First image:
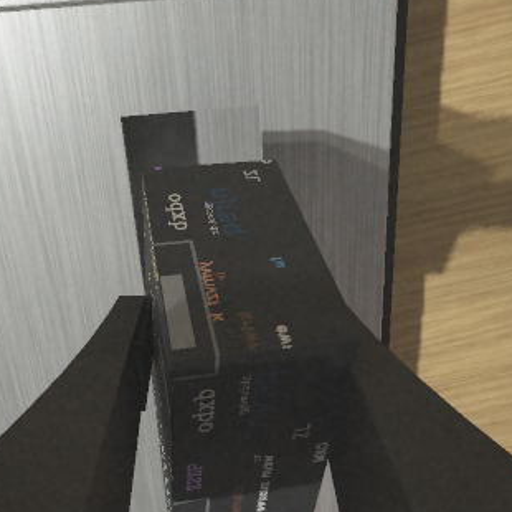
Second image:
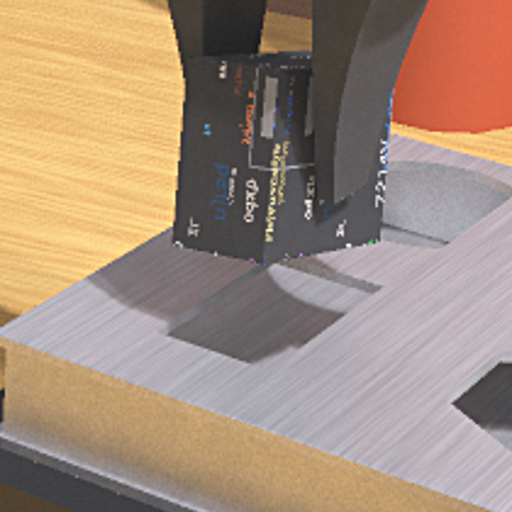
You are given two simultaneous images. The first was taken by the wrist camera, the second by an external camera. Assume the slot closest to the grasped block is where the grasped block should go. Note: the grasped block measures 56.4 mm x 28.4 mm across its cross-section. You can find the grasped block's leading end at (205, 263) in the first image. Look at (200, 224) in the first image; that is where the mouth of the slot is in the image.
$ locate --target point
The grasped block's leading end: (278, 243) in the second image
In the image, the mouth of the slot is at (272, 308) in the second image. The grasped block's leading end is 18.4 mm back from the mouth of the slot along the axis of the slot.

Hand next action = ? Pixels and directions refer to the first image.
Tilt the grasped block's back end 6° left and 13° closer to the camera, pivoting on its leading end. Turn it 5° counterclockwise, as seen from its back end. Then guide it straight in.
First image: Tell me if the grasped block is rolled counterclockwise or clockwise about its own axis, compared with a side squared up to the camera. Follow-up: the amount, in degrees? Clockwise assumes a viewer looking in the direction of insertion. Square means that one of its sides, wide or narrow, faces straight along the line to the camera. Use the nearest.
Clockwise, 12°
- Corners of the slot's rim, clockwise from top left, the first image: (120, 116), (260, 104), (269, 316), (149, 327)
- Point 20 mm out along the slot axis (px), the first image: (204, 263)
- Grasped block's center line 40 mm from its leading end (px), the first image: (242, 412)
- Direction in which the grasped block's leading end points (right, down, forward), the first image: [-0.18, -0.57, 0.80]
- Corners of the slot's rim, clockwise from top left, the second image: (155, 331), (275, 253), (384, 286), (269, 370)
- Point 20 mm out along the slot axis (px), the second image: (278, 239)
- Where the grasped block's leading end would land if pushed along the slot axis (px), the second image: (273, 307)
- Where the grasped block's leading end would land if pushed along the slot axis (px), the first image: (202, 227)
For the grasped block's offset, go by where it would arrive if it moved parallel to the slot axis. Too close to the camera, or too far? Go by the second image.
Too far.
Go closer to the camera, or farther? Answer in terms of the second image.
Closer.
